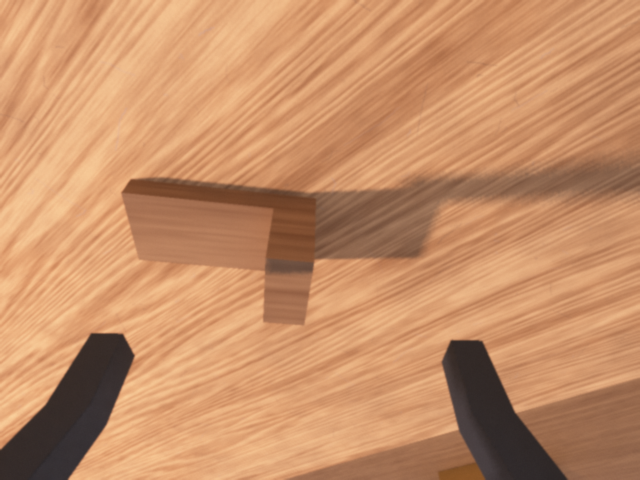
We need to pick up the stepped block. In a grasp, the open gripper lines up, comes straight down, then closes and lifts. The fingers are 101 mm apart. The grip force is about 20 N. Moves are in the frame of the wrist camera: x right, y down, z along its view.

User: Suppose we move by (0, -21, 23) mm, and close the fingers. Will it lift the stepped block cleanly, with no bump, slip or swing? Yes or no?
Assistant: No

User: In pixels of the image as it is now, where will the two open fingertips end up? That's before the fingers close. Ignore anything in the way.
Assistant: (158, 273) and (424, 279)

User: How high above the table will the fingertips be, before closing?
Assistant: 46 mm

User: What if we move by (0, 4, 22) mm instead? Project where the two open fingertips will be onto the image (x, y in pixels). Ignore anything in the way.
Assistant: (158, 338) and (426, 344)

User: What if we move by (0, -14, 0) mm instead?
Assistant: (129, 302) and (445, 308)

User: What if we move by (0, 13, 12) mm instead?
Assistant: (146, 373) and (434, 378)

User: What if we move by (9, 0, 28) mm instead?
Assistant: (189, 325) and (446, 330)
